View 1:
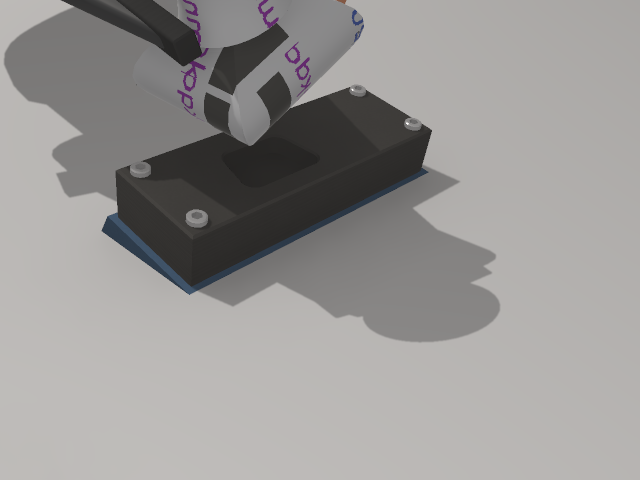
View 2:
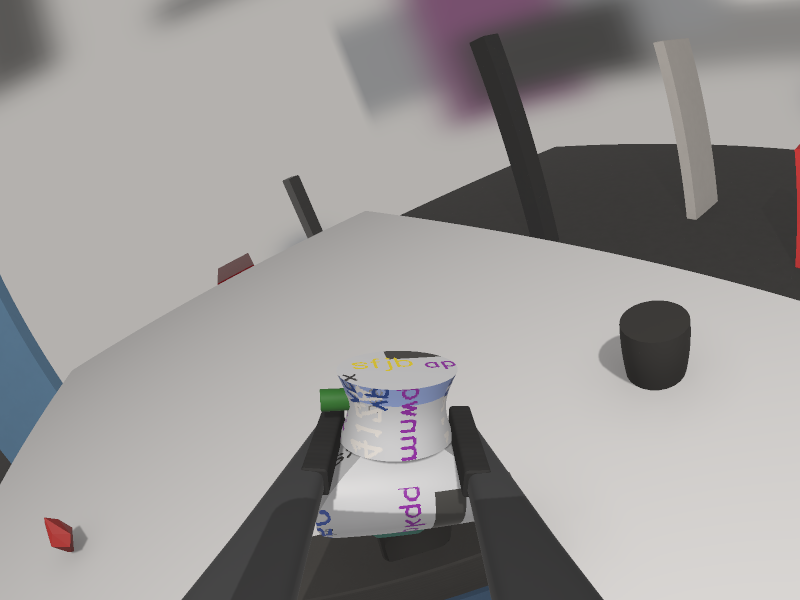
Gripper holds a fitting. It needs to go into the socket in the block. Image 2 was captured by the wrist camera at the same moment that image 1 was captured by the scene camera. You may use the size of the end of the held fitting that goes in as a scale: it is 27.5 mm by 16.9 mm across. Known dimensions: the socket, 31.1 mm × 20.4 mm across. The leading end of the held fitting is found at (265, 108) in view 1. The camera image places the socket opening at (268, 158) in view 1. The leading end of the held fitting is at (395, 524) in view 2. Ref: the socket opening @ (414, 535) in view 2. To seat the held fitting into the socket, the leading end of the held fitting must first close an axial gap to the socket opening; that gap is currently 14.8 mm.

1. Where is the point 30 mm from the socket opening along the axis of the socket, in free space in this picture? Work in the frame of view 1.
(277, 76)
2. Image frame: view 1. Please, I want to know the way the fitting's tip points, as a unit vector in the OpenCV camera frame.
[0.15, 0.57, 0.81]
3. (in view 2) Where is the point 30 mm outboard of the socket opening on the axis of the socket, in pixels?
(385, 481)
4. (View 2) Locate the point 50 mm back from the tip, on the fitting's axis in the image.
(396, 405)
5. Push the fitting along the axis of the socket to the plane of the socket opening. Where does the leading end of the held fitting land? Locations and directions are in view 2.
(409, 549)
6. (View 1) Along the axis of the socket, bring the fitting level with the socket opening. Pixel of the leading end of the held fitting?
(261, 146)
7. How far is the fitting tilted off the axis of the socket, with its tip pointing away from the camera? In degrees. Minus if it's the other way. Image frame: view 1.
15
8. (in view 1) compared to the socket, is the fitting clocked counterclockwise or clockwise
counterclockwise
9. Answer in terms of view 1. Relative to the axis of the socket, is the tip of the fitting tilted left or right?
Right
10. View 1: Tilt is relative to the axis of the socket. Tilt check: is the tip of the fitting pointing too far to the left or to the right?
right
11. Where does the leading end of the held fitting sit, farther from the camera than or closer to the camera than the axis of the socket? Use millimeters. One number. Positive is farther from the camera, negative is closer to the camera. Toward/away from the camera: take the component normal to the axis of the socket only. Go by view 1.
6.8
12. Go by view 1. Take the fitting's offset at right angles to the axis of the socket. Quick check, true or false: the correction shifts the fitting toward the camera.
True
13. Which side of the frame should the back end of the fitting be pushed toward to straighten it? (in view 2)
Left
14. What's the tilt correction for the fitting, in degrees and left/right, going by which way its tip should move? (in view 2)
21° right
